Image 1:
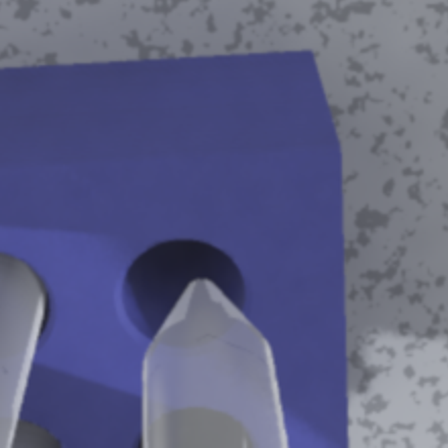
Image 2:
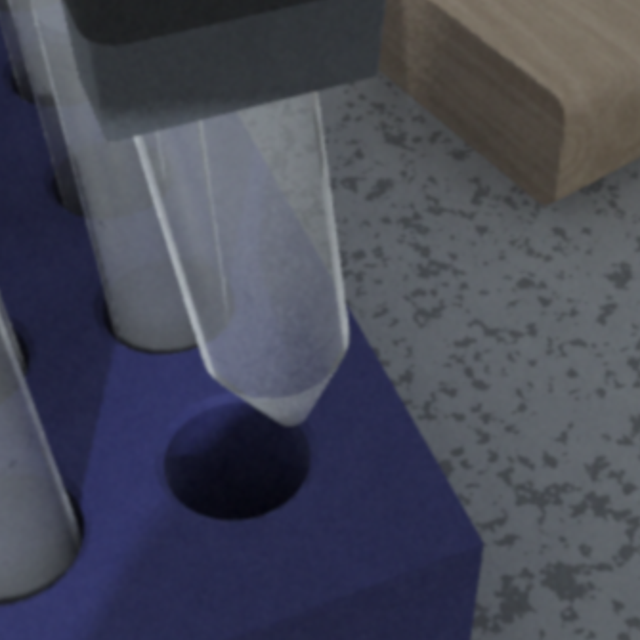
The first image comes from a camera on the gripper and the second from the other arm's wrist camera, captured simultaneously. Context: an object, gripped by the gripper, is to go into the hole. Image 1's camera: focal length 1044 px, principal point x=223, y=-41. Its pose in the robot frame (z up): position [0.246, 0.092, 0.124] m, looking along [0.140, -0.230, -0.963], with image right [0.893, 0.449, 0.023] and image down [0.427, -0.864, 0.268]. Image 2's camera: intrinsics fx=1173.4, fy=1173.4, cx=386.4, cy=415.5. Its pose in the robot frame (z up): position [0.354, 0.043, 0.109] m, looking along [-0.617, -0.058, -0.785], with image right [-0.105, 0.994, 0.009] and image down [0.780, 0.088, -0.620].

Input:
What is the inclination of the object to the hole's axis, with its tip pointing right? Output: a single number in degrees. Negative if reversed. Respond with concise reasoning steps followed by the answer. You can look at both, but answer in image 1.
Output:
Tip at x=201, y=291
20 mm back along its center line: x=212, y=416
If it were straight, that would be at x=201, y=402
The difference has a component of 11.1 px right
At about 9.64 px/mm, that's 11.1 / 9.64 = 1.2 mm
Its rear end leans asin(1.2 / 20) = 3° that way, so its tip points left
=> -3

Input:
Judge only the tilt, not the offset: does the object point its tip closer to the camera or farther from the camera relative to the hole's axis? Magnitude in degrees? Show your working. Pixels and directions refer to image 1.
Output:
If it were straight, the object would be seen about 33° from end-on
It's seen about 38° from end-on
Its rear end leans 38 - 33 = 5° farther from the camera, so its tip points closer to the camera
=> Closer, 5°

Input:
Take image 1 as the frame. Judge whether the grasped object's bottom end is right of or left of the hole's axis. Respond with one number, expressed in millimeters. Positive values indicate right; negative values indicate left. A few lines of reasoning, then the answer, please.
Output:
Tip at x=201, y=291, hole at x=183, y=298
Gap along the axis ≈ 7.8 mm
Pushed straight in, it lands at x=201, y=257
Its miss has a component of 17.1 px right
Scale that way ≈ 7.71 px/mm
Offset = 17.1 / 7.71 = 2.2 mm
=> 2.2

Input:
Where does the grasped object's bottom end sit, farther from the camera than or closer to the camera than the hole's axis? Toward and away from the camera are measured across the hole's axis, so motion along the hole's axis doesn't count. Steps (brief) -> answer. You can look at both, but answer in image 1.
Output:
Image 1: tip at x=201, y=291, hole at x=183, y=298
Image 2: tip at x=291, y=411, hole at x=236, y=454
Let g be the gap along the axis, d the offset away from image 1's camera, and s the offset to the right in image 1
s ≈ 2.2 mm
In image 1 it looks -0.8 mm out along the axis: 0.55 g + 0.83 d - 0.01 s = -0.8
In image 2 it looks 3.6 mm out along the axis: 0.6 g - 0.11 d - 0.79 s = 3.6
Solving: g = 7.8 mm, d = -6.1 mm
=> Closer
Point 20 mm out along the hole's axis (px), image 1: x=180, y=401
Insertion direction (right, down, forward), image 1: [-0.02, -0.27, 0.96]
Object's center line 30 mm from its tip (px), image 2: x=247, y=213
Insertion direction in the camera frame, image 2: [-0.01, 0.62, 0.78]
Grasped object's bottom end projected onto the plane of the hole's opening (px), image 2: x=295, y=455

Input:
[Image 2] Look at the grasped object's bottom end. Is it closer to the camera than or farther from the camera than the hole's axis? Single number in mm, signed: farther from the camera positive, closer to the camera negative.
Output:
-1.1

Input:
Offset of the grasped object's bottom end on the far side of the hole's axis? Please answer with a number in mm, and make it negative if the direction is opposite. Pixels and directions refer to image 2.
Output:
-1.1
